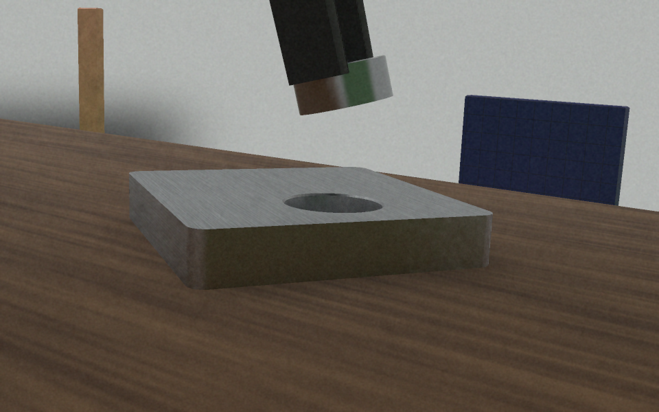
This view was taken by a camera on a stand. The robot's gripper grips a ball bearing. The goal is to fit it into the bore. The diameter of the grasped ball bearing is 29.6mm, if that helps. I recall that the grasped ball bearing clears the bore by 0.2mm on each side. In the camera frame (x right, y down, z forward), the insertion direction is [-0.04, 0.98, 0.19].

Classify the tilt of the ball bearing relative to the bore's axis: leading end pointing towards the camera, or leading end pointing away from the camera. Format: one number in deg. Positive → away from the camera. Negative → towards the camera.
-1.0
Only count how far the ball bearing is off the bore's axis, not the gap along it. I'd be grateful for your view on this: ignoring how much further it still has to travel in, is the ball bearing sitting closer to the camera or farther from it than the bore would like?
farther
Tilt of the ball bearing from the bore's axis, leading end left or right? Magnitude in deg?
Right, 14.2°
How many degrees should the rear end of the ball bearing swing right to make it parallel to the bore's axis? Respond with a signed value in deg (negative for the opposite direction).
+14.2
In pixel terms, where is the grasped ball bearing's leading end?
[346, 105]
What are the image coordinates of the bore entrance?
[333, 202]
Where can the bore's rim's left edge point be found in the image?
[284, 200]
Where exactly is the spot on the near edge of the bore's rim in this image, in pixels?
[332, 212]
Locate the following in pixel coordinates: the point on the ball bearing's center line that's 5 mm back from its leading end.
[343, 89]
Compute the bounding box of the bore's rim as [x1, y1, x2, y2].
[284, 193, 382, 212]
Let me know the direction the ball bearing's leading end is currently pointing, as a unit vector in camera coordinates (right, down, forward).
[0.20, 0.96, 0.17]
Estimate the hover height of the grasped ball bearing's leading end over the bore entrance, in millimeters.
29.0 mm
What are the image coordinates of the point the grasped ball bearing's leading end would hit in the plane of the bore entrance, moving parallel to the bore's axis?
[342, 197]
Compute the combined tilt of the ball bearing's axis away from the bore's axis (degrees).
14.3°
